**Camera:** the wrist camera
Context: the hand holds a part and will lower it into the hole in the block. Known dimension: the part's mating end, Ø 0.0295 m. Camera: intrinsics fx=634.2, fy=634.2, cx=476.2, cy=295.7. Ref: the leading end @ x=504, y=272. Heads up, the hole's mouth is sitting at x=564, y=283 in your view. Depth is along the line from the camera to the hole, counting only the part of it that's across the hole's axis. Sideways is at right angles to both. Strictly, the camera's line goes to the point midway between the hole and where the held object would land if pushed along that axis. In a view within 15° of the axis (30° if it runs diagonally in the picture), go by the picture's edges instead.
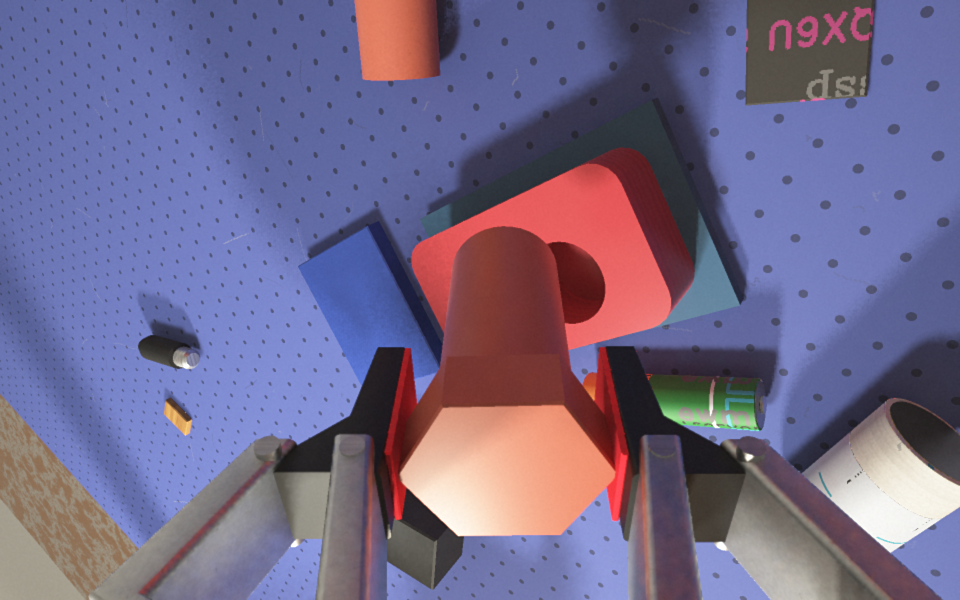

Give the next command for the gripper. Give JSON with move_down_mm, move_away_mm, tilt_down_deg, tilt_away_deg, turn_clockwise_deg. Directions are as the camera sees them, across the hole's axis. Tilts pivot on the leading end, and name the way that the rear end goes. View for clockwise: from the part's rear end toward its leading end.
{"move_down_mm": 13.7, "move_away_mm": 12.5, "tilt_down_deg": -27, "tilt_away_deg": 16, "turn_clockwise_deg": 0}
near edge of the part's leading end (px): x=539, y=237
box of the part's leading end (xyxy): [452, 226, 556, 315]
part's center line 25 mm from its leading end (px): x=504, y=325
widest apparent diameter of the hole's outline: 88 px
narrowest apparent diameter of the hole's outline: 74 px
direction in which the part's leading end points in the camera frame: [0.03, -0.56, 0.83]
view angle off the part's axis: 32°
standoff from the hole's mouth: 41 mm
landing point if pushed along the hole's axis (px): x=565, y=232
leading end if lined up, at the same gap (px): x=505, y=331
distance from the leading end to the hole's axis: 19 mm
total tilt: 31°
